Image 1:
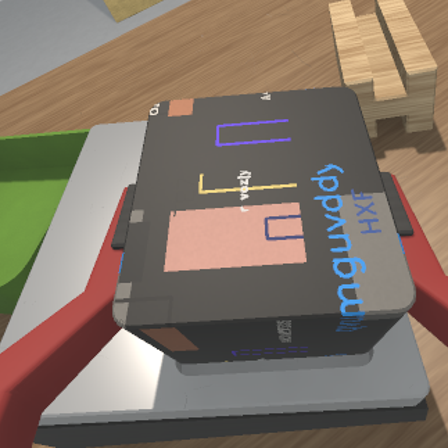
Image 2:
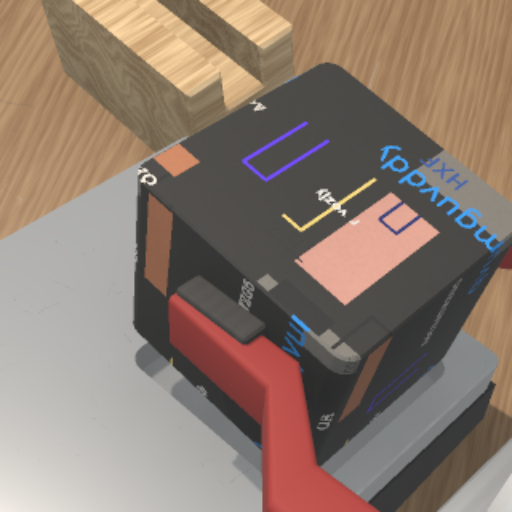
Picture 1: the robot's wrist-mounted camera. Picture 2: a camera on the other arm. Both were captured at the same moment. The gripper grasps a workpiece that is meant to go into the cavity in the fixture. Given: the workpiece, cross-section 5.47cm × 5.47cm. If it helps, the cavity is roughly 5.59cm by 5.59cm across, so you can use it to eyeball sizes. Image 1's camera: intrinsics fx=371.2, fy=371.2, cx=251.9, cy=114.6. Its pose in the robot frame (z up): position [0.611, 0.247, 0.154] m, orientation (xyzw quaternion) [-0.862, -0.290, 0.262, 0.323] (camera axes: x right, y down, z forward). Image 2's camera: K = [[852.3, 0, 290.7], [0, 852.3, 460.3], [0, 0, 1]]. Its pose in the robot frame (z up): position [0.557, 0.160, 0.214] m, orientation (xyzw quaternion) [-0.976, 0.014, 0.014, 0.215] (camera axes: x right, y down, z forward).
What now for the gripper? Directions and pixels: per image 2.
Swing the workpiece's back end 5.7° left and 4.2° away from the camera, pivoting on its leading end. Then guide it straight in.
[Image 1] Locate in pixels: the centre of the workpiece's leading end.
x=266, y=256
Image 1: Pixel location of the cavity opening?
x=268, y=270
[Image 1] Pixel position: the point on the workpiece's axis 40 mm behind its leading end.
x=257, y=194
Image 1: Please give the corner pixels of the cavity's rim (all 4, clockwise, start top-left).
x=191, y=204, x=337, y=193, x=377, y=365, x=172, y=376
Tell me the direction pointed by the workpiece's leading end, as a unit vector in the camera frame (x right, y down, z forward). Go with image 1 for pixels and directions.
[0.08, 0.65, 0.76]
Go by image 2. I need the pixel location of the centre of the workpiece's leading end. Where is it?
x=294, y=337
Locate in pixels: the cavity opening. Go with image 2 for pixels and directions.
x=292, y=362
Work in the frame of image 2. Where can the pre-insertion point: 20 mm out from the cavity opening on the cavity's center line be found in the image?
x=300, y=305
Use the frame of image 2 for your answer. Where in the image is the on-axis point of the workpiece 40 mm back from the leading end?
x=332, y=216
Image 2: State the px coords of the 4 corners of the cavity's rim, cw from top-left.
x=126, y=357, x=287, y=246, x=452, y=367, x=298, y=504
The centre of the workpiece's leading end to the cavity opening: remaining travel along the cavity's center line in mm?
8.7 mm
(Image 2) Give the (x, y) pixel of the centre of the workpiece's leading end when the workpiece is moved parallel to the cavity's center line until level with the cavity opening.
x=290, y=360
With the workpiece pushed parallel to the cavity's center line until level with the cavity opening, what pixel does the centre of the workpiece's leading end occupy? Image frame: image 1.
x=268, y=268
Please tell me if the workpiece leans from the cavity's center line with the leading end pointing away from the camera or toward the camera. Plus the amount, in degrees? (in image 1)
away, 7.1°
